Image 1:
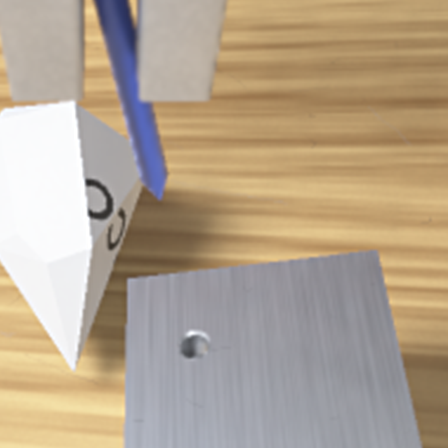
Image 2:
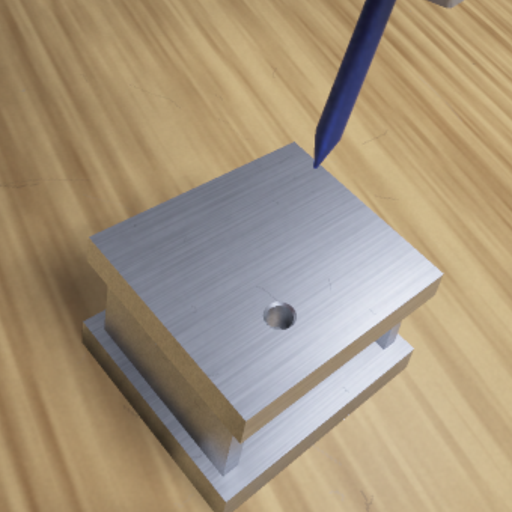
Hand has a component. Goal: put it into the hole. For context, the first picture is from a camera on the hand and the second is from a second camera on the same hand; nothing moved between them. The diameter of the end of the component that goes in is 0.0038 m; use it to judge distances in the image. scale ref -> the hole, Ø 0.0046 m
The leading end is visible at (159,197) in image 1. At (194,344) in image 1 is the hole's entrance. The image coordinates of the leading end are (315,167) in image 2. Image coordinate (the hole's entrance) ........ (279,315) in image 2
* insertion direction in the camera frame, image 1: [0.19, 0.73, 0.65]
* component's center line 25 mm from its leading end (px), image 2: (376,12)
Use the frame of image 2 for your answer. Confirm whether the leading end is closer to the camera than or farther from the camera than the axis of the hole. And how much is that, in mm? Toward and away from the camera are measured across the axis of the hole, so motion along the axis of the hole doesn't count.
0.0 mm
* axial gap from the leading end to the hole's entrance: 32.5 mm
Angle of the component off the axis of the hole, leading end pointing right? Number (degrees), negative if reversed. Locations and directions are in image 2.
-6
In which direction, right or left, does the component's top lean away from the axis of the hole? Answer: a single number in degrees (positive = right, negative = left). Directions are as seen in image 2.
6
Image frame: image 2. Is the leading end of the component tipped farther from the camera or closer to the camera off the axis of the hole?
closer
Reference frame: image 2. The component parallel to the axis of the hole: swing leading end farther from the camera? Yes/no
yes
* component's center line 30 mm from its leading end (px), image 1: (124,55)
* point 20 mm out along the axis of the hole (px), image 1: (172,260)
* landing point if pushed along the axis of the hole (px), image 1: (195,343)
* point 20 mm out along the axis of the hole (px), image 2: (301,229)
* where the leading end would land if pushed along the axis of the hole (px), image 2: (277,315)
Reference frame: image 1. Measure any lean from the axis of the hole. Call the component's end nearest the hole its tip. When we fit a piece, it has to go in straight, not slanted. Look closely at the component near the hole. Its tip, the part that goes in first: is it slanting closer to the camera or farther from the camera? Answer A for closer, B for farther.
B
